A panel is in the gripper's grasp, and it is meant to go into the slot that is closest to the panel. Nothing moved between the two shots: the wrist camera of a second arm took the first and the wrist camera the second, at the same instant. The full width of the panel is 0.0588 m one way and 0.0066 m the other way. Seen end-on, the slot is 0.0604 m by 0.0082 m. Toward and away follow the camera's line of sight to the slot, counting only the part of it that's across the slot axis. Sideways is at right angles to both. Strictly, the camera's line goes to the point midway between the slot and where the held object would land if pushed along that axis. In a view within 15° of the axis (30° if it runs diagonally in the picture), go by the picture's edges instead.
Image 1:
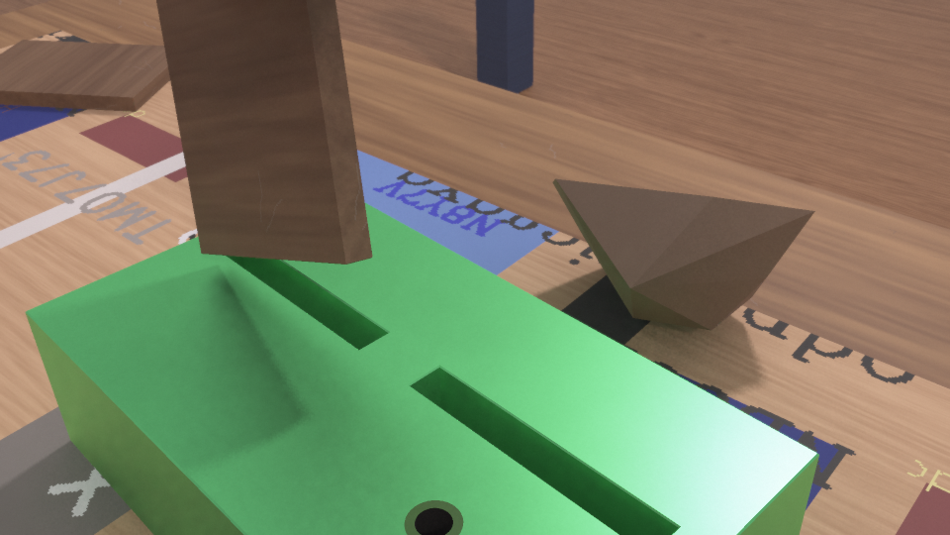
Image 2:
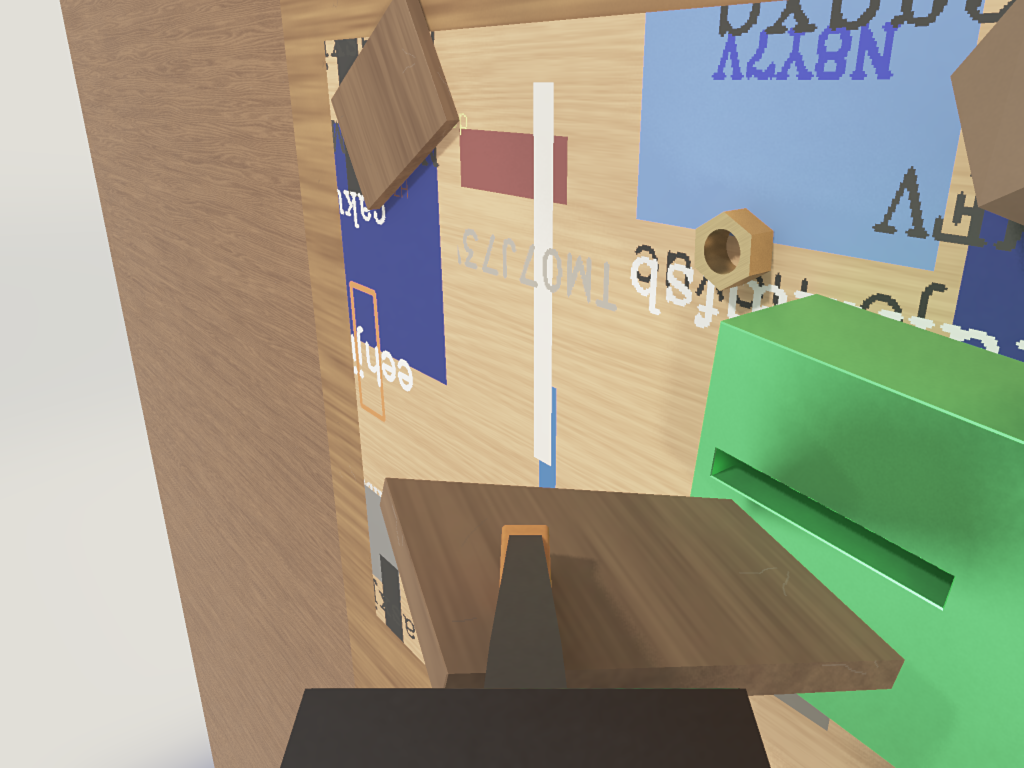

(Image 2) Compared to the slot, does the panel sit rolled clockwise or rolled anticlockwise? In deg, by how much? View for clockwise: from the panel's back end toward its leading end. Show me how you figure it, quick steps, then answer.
Across its leading end, its midline runs from (795, 593) to (805, 567)
Matched to the slot, that would run from (795, 592) to (806, 567)
So it's rolled about 1° anticlockwise
Answer: 1° anticlockwise
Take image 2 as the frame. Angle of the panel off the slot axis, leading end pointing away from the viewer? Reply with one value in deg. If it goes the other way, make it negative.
-2
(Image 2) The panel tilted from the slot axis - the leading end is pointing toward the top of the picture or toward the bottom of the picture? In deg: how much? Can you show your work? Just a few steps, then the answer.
Leading end at (800, 580)
50 mm back along its center line: (593, 576)
If it were straight, that would be at (637, 684)
The difference has a component of 115.6 px toward the top of the picture
At about 5.65 px/mm, that's 115.6 / 5.65 = 20.5 mm
Its back end leans asin(20.5 / 50) = 24° that way, so its leading end points toward the bottom of the picture
Answer: 24° down
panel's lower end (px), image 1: (279, 255)
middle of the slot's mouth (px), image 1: (292, 284)
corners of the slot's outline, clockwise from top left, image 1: (210, 243), (238, 231), (388, 332), (359, 349)
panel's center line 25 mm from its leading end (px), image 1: (260, 141)
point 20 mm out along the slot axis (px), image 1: (281, 211)
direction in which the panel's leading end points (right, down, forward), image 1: [0.12, 0.98, 0.18]
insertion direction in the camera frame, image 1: [0.02, 0.83, 0.56]
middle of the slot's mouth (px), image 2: (817, 520)
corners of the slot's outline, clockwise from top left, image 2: (716, 448), (954, 576), (942, 608), (710, 475)
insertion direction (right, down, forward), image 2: [0.78, -0.23, 0.58]
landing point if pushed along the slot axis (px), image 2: (837, 557)
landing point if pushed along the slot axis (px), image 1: (287, 307)
